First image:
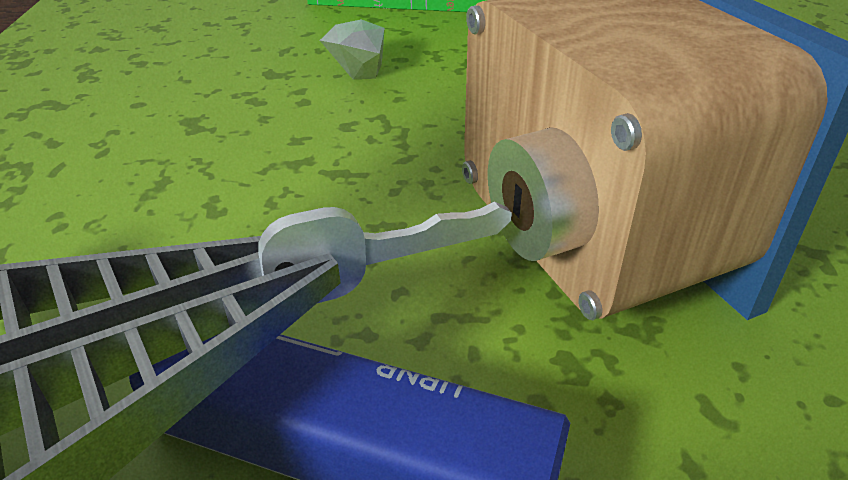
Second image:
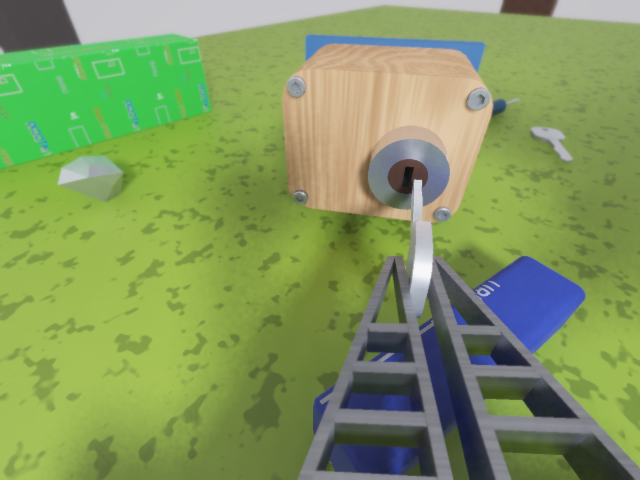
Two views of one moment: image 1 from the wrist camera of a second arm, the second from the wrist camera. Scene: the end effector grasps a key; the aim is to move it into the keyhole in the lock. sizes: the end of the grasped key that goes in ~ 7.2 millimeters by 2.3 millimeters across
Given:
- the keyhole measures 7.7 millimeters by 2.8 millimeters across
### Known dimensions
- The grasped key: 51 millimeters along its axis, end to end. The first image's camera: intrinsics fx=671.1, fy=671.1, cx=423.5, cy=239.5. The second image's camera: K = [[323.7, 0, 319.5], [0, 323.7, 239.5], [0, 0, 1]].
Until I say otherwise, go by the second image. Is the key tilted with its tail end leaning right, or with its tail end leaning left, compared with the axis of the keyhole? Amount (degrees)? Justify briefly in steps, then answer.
Leading end at (416, 184)
50 mm back along its center line: (416, 295)
If it were straight, that would be at (422, 303)
The difference has a component of 5.5 px left
At about 4.95 px/mm, that's 5.5 / 4.95 = 1.1 mm
Its tail end leans asin(1.1 / 50) = 1° that way, so its leading end points right
Final answer: left, 1°
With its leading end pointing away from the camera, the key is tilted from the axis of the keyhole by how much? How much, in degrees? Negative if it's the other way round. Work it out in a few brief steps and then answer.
If it were straight, the key would be seen about 30° from end-on
It's seen about 27° from end-on
Its tail end leans 30 - 27 = 3° closer to the camera, so its leading end points farther from the camera
Final answer: 3
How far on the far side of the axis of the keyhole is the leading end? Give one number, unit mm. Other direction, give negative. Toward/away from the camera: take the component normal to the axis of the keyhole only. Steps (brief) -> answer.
The second image: leading end at (416, 184), keyhole at (407, 177)
The first image: leading end at (508, 213), keyhole at (517, 200)
Let g be the gap along the axis, d the offset away from the second image's camera, and s the offset to the right in the second image
s ≈ 2.9 mm
In the second image it looks 2.5 mm out along the axis: 0.48 g + 0.87 d - 0.02 s = 2.5
In the first image it looks 2.5 mm out along the axis: 0.89 g + 0.22 d - 0.39 s = 2.5
Solving: g = 3.9 mm, d = 0.8 mm
Final answer: 0.8
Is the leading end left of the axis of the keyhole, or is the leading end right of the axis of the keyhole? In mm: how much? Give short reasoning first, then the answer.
Leading end at (416, 184), keyhole at (407, 177)
Gap along the axis ≈ 3.9 mm
Pushed straight in, it lands at (416, 178)
Its miss has a component of 8.8 px right
Scale that way ≈ 3.09 px/mm
Offset = 8.8 / 3.09 = 2.8 mm
Final answer: right, 2.8 mm
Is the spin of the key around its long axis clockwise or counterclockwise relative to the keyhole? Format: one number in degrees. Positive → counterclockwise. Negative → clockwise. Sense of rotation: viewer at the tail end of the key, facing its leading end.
3
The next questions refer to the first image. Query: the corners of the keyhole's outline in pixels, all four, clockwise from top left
(515, 182), (522, 189), (519, 218), (512, 211)
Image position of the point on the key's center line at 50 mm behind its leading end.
(269, 268)
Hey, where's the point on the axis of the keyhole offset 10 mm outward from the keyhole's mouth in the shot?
(475, 213)
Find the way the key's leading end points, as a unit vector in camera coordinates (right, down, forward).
[0.92, -0.21, 0.31]
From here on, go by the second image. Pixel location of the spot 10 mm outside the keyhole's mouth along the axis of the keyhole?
(407, 192)
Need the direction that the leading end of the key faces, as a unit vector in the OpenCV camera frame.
[0.23, -0.60, 0.77]
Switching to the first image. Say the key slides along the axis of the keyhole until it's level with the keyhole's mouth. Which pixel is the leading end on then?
(524, 209)
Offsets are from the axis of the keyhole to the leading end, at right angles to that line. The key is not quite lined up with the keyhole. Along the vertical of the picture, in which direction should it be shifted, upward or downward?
Upward
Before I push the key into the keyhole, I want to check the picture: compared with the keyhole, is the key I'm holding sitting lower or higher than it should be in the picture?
lower
